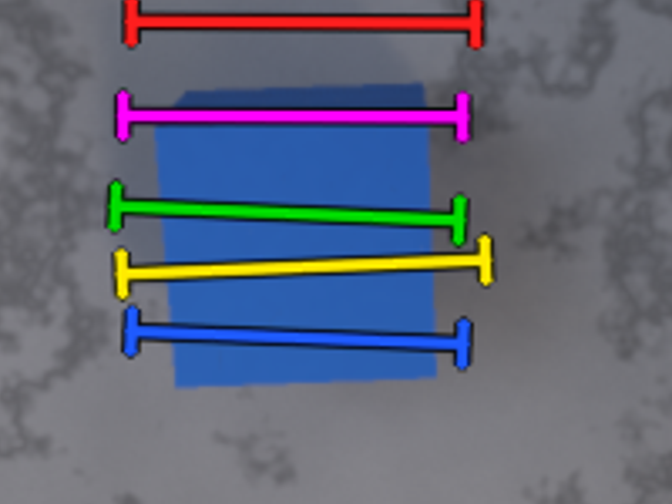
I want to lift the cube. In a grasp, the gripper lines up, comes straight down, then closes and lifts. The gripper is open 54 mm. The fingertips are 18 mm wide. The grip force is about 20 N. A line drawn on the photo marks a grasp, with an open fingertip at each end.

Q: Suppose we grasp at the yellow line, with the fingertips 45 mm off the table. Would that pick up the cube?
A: No
